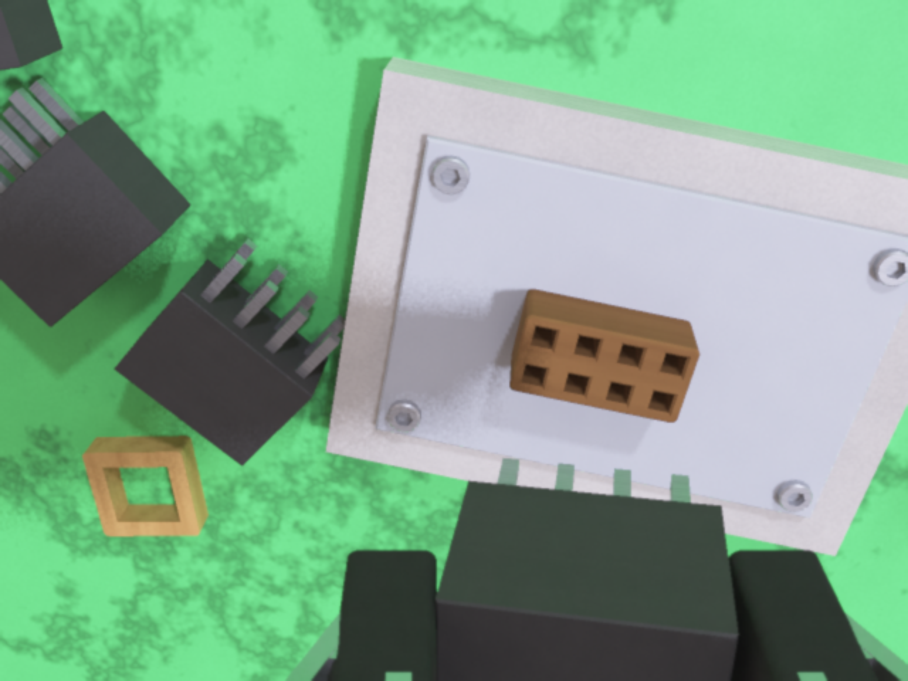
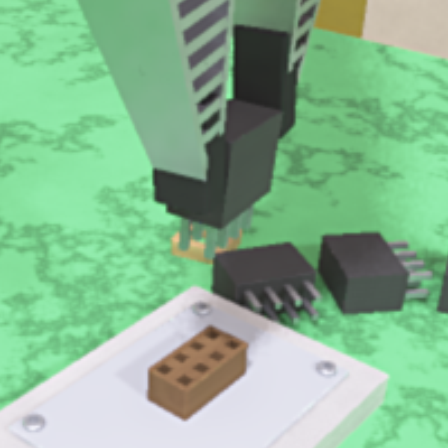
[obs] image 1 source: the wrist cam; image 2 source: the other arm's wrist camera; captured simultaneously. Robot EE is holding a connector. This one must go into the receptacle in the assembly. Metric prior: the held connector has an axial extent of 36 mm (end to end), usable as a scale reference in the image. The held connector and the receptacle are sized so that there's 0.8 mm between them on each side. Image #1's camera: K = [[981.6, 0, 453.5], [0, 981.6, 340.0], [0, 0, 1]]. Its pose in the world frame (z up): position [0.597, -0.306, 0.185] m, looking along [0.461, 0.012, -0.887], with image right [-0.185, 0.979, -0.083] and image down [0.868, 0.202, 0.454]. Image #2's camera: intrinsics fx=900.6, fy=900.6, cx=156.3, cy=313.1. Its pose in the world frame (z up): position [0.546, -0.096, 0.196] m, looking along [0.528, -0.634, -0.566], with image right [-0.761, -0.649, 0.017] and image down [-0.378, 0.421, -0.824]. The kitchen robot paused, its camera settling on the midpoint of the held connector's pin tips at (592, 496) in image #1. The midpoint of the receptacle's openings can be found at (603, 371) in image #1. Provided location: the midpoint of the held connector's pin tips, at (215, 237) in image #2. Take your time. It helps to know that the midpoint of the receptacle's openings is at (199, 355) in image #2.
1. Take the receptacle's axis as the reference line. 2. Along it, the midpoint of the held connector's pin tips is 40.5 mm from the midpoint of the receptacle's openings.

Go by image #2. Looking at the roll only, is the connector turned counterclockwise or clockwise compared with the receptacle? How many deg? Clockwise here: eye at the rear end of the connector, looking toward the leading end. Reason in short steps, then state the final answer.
Across its leading end, its midline runs from (199, 232) to (231, 243)
Matched to the receptacle, that would run from (201, 231) to (229, 244)
So it's rolled about 11° counterclockwise
So: counterclockwise, 11°
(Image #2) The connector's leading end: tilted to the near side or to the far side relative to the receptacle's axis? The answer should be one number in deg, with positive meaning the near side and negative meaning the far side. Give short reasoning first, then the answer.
If it were straight, the connector would be seen about 60° from end-on
It's seen about 64° from end-on
Its rear end leans 64 - 60 = 4° to the far side, so its leading end points to the near side
So: 4
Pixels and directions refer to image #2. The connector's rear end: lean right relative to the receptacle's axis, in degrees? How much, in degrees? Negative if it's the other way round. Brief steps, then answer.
Leading end at (215, 237)
30 mm back along its center line: (227, 138)
If it were straight, that would be at (221, 140)
The difference has a component of 6.2 px right
At about 3.71 px/mm, that's 6.2 / 3.71 = 1.7 mm
Its rear end leans asin(1.7 / 30) = 3° that way, so its leading end points left
So: 3
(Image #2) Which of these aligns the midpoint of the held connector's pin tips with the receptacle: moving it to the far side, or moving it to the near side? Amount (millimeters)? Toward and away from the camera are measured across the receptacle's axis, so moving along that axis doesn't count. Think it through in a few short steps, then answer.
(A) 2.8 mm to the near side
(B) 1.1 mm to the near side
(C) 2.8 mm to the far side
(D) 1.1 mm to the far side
Image #2: leading end at (215, 237), receptacle at (199, 355)
Image #1: leading end at (592, 496), receptacle at (603, 371)
Let g be the gap along the axis, d the offset away from image #2's camera, and s the offset to the right in image #2
s ≈ 2.8 mm
In image #2 it looks 34.1 mm out along the axis: 0.8 g + 0.6 d = 34.1
In image #1 it looks -3.5 mm across the axis (right is positive): -0.96 d - 0.28 s = -3.5
Solving: g = 40.5 mm, d = 2.8 mm
So: A
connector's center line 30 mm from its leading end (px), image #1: (581, 641)
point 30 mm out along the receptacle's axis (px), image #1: (613, 464)
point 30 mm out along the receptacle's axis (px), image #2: (203, 273)
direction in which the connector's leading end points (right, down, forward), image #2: [-0.08, 0.86, 0.51]
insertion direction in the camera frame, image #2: [-0.02, 0.82, 0.57]
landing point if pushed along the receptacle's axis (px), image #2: (208, 350)
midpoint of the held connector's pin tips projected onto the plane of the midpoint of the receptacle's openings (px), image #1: (582, 364)
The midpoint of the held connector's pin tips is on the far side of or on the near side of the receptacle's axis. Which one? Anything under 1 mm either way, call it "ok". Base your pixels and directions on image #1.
near side
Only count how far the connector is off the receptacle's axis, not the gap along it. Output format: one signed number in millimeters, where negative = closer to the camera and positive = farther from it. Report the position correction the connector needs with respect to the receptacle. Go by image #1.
1.9
